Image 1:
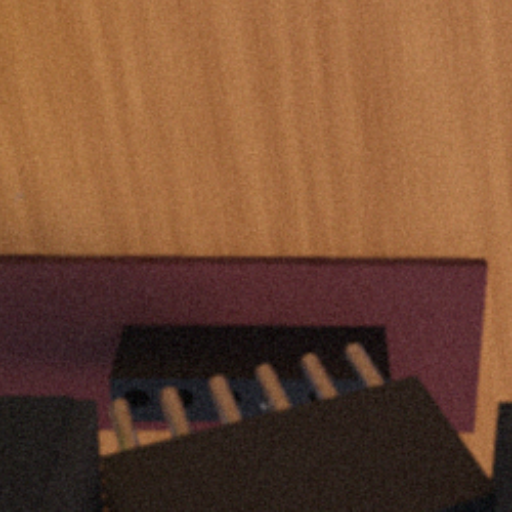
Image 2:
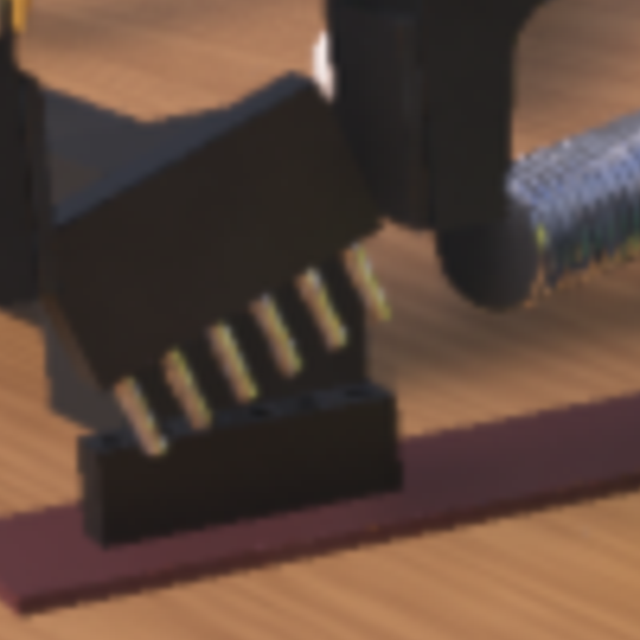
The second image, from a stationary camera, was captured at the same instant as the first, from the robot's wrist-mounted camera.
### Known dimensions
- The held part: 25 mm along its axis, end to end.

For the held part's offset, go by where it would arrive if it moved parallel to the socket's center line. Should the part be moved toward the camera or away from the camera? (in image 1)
away from the camera

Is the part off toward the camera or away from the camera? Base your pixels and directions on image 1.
toward the camera

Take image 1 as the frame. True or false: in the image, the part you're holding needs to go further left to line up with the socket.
False

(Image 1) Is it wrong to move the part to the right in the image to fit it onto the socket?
No

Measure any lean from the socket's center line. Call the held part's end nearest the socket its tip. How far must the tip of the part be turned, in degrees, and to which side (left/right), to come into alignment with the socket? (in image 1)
20 degrees, right

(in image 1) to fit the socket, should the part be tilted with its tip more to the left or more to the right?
right

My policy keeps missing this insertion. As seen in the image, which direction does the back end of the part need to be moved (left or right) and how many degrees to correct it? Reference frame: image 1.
Left, 20 degrees
